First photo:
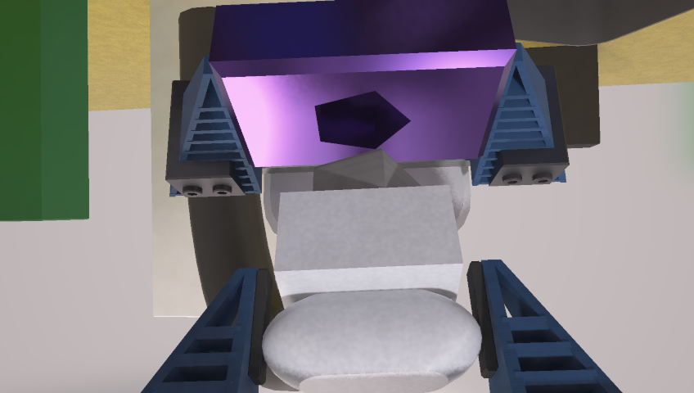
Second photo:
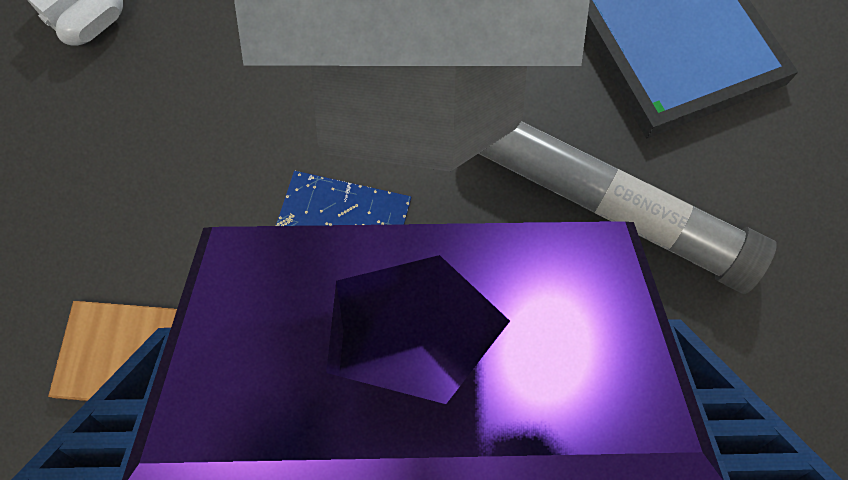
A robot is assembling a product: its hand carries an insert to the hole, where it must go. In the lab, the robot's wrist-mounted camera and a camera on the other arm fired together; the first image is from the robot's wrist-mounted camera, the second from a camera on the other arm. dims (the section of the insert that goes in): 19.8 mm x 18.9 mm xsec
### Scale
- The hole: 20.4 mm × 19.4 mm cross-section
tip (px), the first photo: [364, 186]
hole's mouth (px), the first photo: [359, 122]
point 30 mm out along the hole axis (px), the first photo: [363, 257]
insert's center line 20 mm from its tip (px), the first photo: [368, 283]
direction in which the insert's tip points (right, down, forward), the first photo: [-0.02, -0.76, 0.65]
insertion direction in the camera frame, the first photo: [-0.02, -0.88, 0.47]
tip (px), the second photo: [414, 128]
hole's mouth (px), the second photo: [411, 322]
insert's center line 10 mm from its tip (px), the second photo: [413, 22]
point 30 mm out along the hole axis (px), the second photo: [404, 77]
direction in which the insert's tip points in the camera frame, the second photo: [-0.01, 0.85, 0.53]
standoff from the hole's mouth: 19.7 mm
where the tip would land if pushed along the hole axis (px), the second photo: [416, 268]
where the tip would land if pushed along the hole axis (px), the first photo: [361, 98]
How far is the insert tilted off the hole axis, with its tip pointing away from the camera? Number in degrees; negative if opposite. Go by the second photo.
-12
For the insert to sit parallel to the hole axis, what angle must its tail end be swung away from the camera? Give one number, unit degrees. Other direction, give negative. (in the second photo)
-12
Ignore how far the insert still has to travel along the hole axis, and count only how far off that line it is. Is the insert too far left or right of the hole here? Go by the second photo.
right
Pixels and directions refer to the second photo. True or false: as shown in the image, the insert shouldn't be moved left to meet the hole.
False
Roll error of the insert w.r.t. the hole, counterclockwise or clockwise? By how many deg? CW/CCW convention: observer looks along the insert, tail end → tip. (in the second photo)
0°
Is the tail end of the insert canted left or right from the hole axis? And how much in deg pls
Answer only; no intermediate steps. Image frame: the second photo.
1° right
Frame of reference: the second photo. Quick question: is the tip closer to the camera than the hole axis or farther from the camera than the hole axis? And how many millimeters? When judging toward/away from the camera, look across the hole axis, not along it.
8.0 mm farther
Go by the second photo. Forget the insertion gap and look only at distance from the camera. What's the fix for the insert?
Move it toward the camera.
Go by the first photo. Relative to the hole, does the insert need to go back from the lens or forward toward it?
Back from the lens, 8.0 mm.
